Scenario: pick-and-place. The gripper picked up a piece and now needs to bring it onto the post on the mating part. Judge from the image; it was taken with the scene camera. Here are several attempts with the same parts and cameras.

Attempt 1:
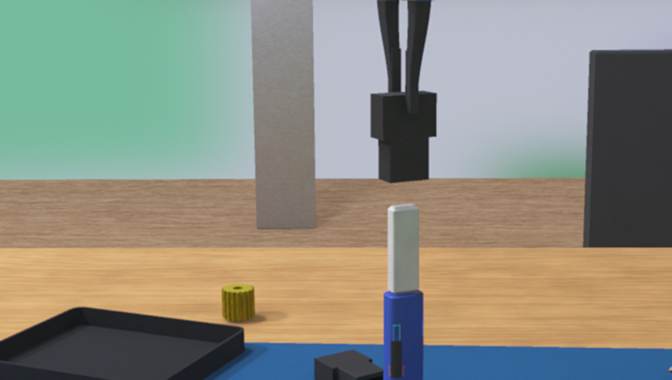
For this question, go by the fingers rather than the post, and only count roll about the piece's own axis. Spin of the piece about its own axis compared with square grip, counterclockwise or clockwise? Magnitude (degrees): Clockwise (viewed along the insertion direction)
0°

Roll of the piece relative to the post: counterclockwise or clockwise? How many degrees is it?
0°

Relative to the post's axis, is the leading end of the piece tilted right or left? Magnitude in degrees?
0°
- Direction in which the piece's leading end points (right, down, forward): [0.01, 0.98, 0.19]
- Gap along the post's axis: 14 mm

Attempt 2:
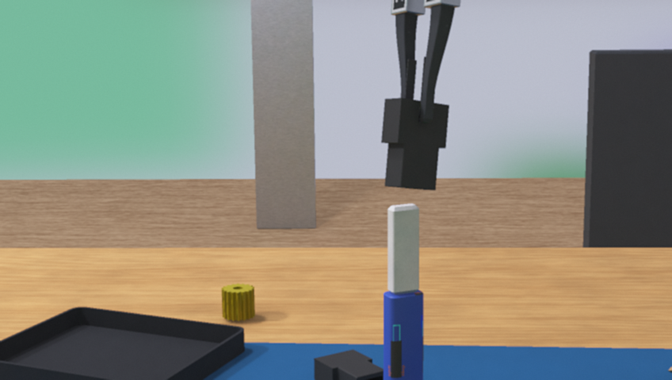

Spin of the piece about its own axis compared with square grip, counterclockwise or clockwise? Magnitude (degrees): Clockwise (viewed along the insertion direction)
Counterclockwise, 5°

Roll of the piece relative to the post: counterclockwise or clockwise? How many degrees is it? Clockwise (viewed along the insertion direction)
Counterclockwise, 9°

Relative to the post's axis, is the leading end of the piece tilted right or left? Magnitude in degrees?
Left, 5°
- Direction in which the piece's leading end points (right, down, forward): [-0.08, 1.00, -0.01]
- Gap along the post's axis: 11 mm

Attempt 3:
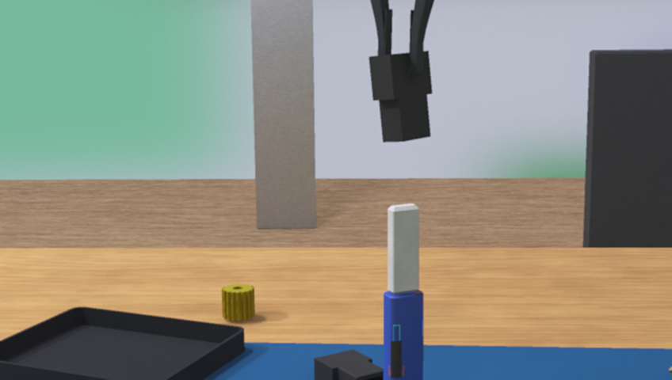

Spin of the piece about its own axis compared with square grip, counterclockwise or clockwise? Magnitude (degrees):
Clockwise, 2°

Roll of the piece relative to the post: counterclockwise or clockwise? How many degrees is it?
Counterclockwise, 22°

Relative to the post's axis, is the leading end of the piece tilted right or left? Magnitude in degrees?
Right, 5°
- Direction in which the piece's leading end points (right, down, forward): [0.10, 0.99, 0.12]
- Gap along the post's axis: 35 mm

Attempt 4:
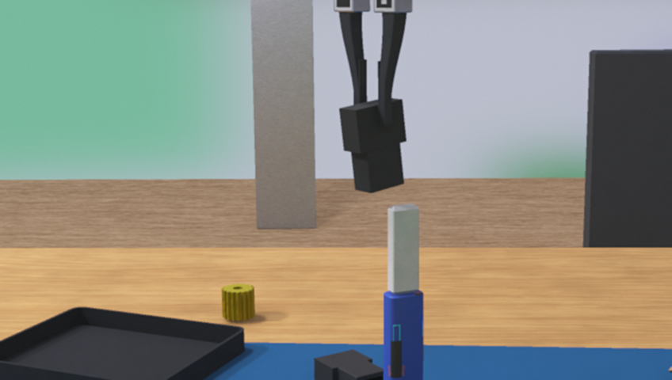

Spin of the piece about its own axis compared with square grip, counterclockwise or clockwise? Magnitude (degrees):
Clockwise, 3°

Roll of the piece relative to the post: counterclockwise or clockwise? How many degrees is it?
Counterclockwise, 12°

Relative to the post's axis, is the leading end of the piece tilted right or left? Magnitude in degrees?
Right, 6°
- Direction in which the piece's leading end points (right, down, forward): [0.11, 0.96, 0.24]
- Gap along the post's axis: 9 mm

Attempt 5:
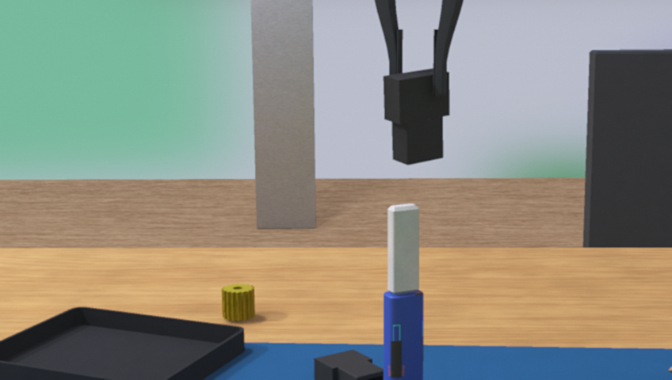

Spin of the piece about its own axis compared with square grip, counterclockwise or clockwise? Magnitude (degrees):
Clockwise, 30°

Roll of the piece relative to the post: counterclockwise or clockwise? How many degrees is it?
Counterclockwise, 6°

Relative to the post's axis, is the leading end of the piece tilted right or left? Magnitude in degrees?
Right, 1°
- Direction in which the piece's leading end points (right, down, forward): [0.04, 0.96, 0.29]
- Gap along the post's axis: 25 mm

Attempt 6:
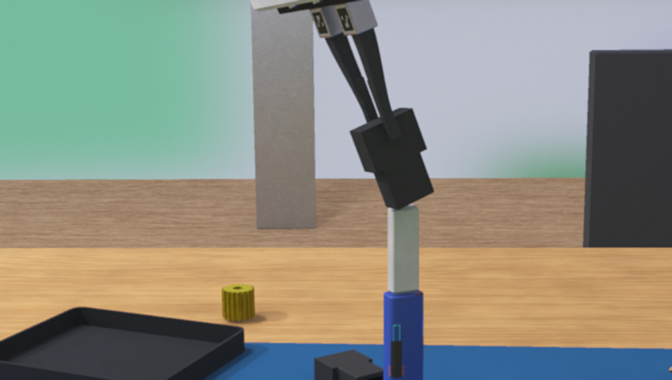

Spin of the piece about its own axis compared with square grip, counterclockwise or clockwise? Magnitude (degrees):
0°

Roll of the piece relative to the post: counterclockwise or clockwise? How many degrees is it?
0°

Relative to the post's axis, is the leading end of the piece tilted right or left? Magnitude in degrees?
Right, 20°
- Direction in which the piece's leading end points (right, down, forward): [0.35, 0.91, 0.24]
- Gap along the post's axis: 5 mm

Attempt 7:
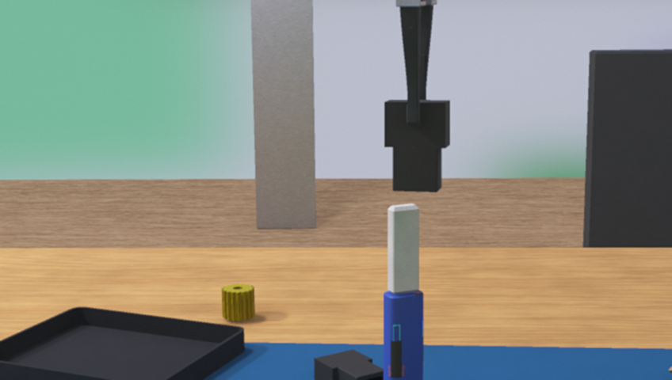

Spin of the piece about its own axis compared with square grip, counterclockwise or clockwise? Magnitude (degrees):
0°

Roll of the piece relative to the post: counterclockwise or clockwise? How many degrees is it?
Clockwise, 38°

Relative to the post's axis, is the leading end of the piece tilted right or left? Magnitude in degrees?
0°
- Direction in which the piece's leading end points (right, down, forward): [0.01, 0.99, 0.17]
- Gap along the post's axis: 12 mm
